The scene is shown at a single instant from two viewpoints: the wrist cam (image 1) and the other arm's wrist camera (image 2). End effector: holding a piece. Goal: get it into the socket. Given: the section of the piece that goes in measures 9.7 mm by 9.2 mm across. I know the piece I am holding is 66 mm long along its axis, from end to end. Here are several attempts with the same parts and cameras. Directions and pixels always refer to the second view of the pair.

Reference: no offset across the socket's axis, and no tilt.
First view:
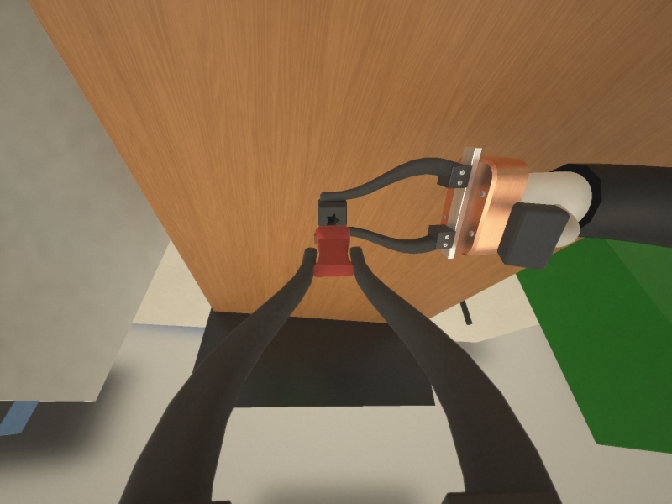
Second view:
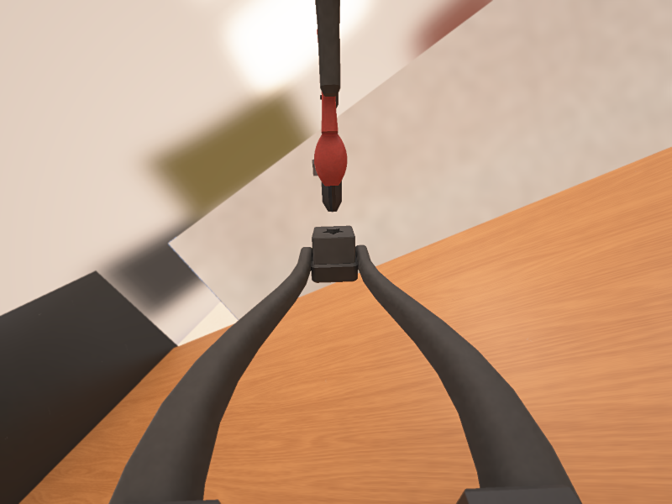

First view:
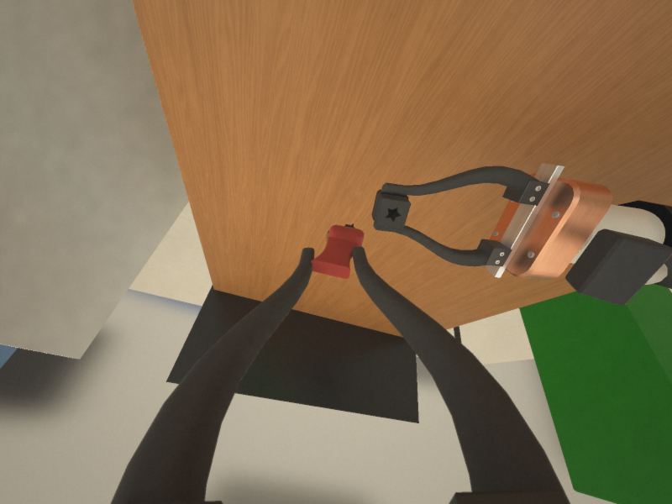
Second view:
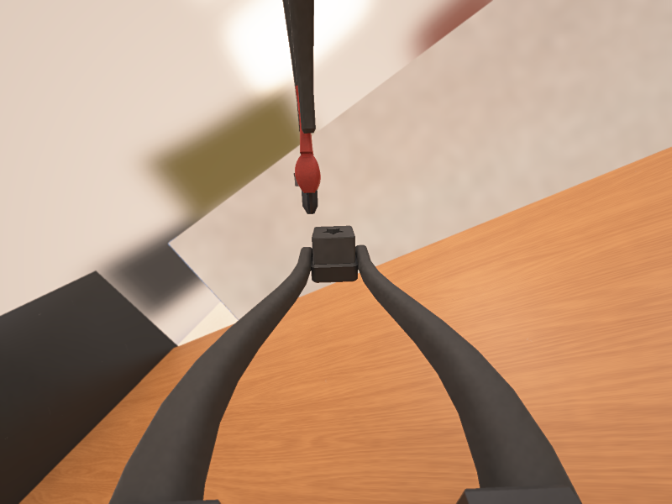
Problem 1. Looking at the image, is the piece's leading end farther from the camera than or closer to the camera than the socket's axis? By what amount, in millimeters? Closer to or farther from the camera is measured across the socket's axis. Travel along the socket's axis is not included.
Farther, 29.6 mm
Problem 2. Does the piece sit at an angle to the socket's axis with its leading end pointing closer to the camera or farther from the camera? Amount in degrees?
Closer, 10°
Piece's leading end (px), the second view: [311, 214]
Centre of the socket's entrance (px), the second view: [333, 231]
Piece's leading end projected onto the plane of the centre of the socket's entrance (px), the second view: [311, 219]

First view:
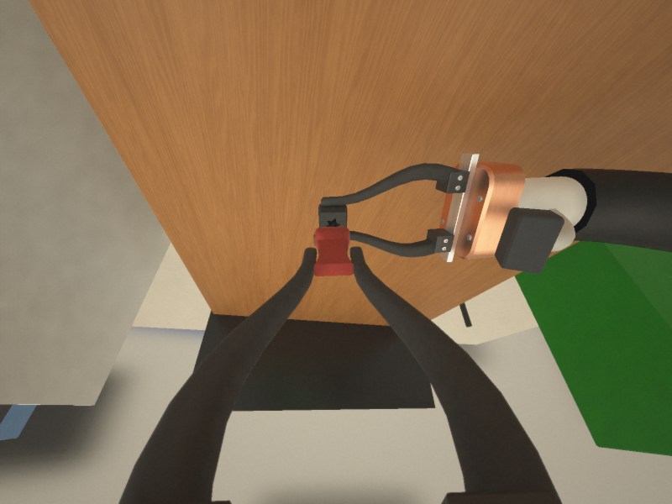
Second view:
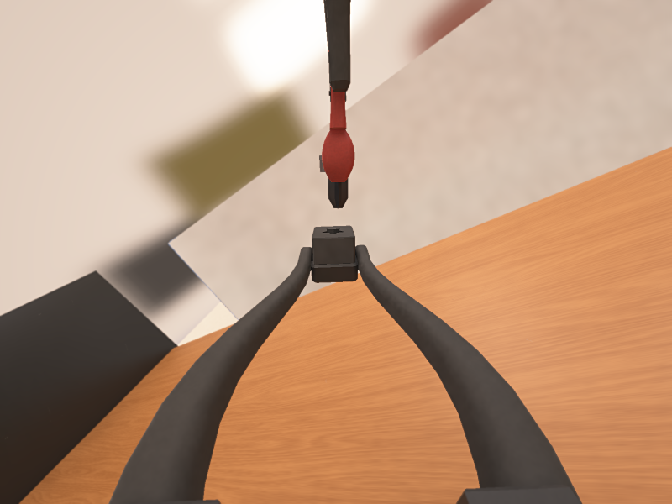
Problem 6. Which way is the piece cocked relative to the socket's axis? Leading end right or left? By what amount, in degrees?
Left, 1°
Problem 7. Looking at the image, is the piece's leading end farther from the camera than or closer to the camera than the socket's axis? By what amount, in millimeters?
Farther, 1.1 mm
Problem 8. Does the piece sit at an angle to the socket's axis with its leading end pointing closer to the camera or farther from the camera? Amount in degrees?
0°
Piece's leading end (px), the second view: [338, 207]
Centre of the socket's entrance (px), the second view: [333, 231]
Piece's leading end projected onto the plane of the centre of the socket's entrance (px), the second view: [338, 230]

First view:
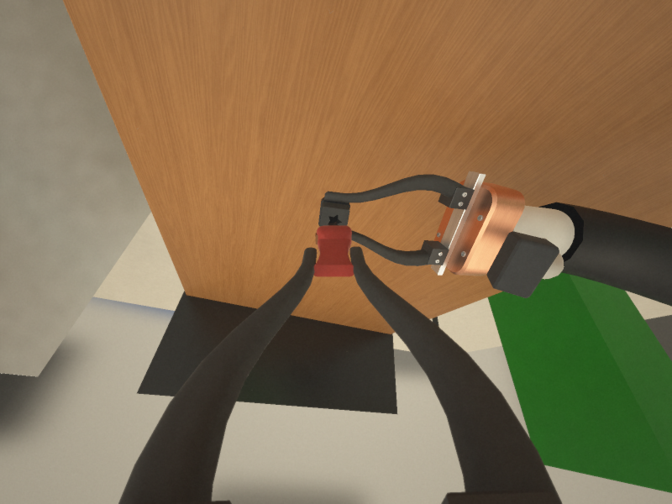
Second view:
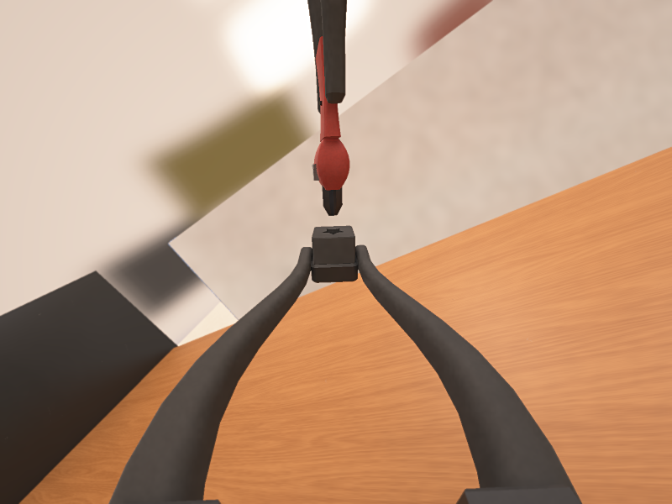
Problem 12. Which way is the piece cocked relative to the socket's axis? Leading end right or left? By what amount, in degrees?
0°
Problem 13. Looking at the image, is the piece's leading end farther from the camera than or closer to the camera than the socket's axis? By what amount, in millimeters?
0.0 mm
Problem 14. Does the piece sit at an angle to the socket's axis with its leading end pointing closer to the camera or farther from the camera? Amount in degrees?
Closer, 1°
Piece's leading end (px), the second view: [332, 215]
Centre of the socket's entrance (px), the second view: [333, 231]
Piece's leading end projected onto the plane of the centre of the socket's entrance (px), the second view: [333, 231]
